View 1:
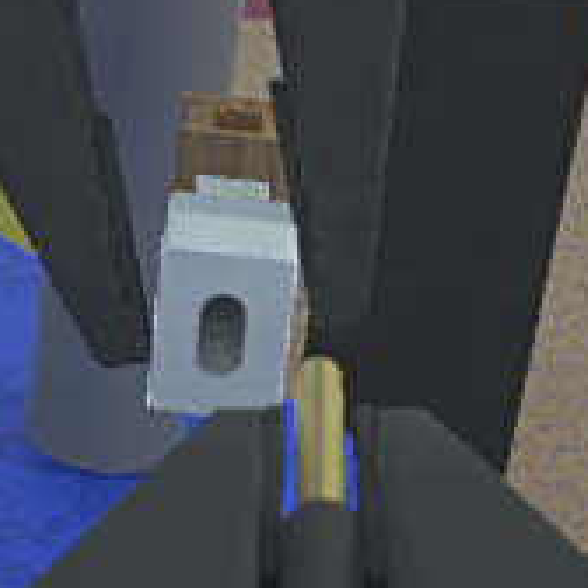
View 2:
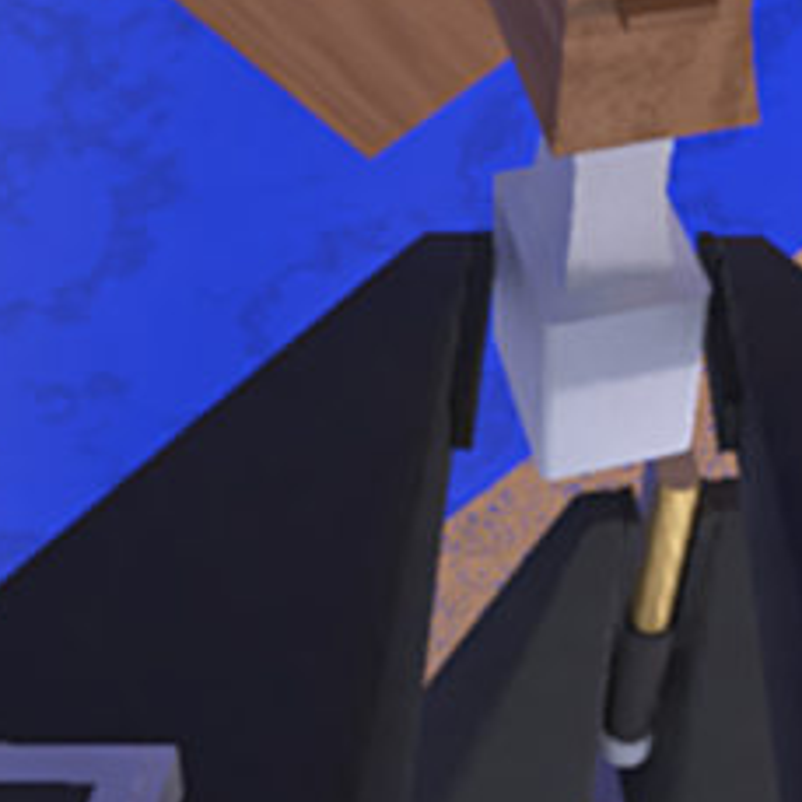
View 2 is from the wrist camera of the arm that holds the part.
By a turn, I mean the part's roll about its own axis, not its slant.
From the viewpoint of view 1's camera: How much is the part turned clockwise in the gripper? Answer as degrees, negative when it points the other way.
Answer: 17

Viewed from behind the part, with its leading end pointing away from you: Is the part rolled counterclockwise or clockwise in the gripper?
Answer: Counterclockwise

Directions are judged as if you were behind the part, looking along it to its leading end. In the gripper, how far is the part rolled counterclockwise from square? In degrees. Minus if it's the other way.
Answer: 17
